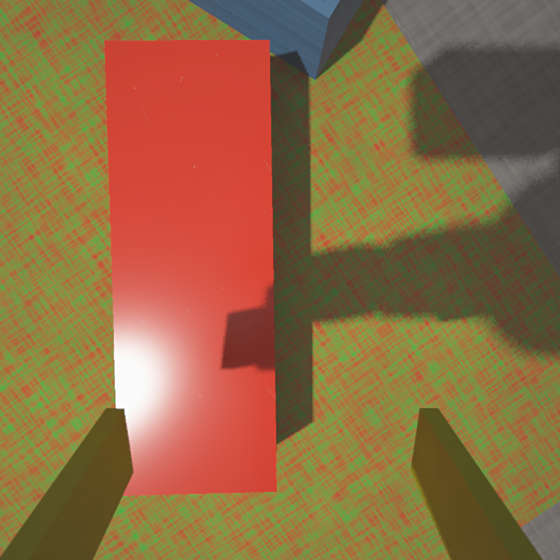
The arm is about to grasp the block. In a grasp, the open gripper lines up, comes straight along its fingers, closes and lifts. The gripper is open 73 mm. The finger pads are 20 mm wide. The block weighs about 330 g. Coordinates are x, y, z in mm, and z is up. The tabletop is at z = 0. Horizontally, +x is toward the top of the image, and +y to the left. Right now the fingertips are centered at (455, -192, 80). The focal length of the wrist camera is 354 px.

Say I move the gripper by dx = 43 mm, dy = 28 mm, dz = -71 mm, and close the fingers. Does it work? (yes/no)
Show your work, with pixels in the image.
Open fingertips: (130, 269) and (292, 269)
Their height above the table: 9 mm
Way in: clear.
The fingers overlap it by 30 mm from their tips.
Width at the pads: 60 mm
Once gripped, the pads press on it head-on.
Weight: about 330 g
Center of mass: (202, 271)
The pads can hold that.
Answer: yes

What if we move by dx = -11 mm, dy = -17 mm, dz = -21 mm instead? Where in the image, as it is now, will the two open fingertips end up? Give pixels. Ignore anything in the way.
(211, 441) and (439, 440)

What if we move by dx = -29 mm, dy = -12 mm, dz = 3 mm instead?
(174, 556) and (462, 554)

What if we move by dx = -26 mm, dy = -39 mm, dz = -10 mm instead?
(280, 510) and (530, 508)

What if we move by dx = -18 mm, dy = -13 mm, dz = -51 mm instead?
(215, 422) and (395, 421)

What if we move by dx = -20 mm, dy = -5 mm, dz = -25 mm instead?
(175, 462) and (397, 461)

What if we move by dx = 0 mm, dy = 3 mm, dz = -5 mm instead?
(127, 431) and (397, 430)

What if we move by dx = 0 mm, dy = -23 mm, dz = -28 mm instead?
(232, 398) and (447, 398)
